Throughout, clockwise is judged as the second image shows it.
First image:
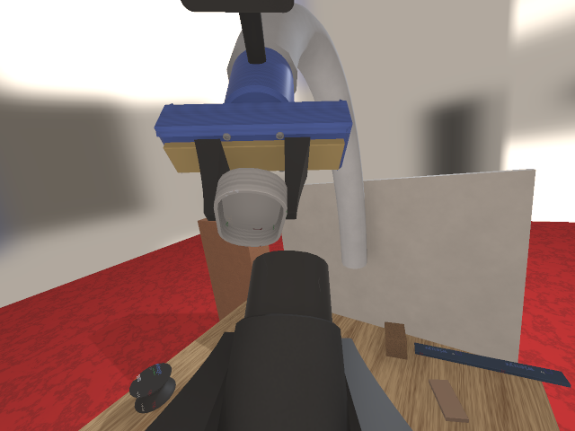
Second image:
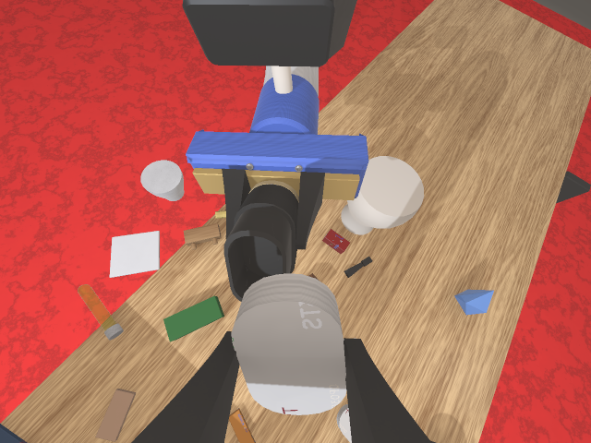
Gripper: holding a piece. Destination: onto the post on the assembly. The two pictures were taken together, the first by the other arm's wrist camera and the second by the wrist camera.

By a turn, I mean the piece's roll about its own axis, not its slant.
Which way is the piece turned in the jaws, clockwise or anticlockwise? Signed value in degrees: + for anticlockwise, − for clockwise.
10
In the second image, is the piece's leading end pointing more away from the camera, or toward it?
Away
